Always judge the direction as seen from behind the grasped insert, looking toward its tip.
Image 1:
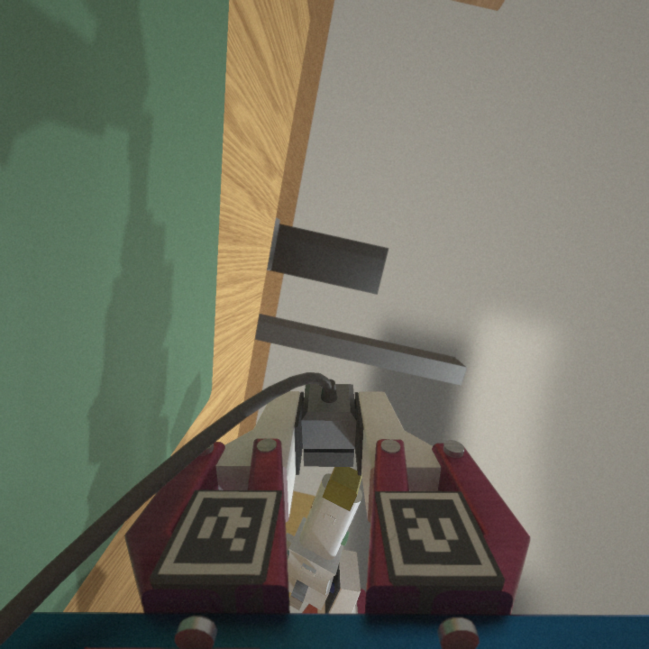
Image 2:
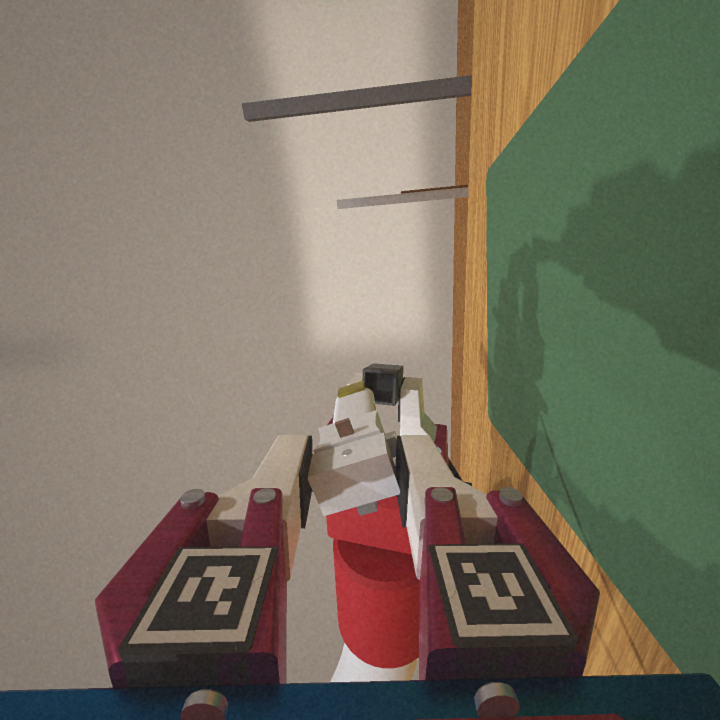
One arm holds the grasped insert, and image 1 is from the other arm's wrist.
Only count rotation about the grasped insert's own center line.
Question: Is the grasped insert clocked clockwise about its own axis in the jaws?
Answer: no
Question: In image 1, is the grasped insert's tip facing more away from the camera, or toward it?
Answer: toward
